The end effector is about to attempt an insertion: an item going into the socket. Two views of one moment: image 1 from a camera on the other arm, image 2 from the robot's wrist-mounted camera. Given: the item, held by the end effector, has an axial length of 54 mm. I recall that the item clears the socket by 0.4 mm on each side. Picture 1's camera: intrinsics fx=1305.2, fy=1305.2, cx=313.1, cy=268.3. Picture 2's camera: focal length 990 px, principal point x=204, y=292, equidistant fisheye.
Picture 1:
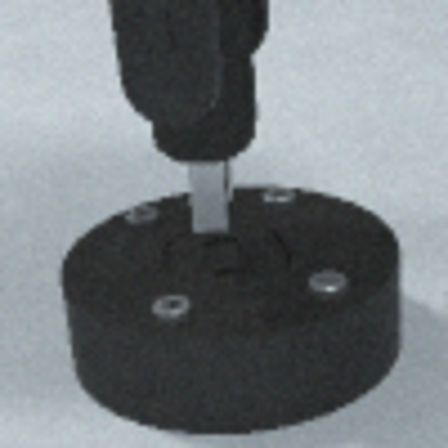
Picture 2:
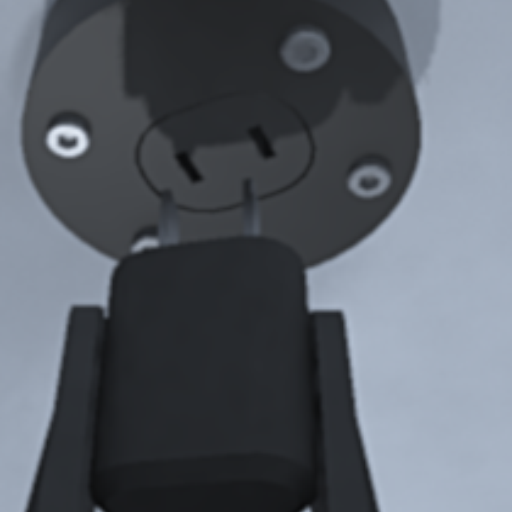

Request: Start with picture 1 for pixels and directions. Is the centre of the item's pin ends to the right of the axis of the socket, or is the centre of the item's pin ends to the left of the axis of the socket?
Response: left
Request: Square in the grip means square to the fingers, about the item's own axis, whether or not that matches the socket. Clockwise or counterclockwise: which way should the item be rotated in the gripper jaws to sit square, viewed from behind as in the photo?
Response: Clockwise
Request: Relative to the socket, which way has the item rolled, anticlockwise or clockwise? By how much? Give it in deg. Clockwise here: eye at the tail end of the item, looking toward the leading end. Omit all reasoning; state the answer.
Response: clockwise, 14.1 degrees
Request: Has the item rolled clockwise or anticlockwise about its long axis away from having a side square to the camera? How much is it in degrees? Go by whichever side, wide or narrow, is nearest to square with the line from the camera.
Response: Can't tell exactly from this view: somewhere between 30.0 degrees clockwise and 2.0 degrees clockwise. I'd look again from closer, or from another side.
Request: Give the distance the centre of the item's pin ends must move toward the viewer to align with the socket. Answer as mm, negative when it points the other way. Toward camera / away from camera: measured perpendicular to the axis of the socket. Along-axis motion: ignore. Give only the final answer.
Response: 2.8
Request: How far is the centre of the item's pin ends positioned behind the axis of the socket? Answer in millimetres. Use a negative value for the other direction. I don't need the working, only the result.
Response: 2.8
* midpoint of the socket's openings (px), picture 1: x=226, y=255
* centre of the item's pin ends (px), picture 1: x=213, y=217
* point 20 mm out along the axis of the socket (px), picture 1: x=218, y=156
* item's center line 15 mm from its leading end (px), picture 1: x=207, y=142
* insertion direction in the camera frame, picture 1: [0.05, 0.89, 0.46]
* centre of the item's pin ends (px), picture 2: x=210, y=196
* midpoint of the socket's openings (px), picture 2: x=225, y=155
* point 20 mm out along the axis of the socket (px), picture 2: x=224, y=247
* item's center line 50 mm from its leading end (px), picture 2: x=203, y=480
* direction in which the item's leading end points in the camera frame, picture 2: [0.02, -0.76, 0.65]
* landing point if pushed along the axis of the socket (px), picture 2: x=211, y=167
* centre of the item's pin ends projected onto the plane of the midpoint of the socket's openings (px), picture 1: x=216, y=249
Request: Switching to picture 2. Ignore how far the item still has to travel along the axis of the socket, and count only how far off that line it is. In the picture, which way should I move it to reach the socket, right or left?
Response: right
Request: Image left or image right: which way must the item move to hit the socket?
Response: Image right
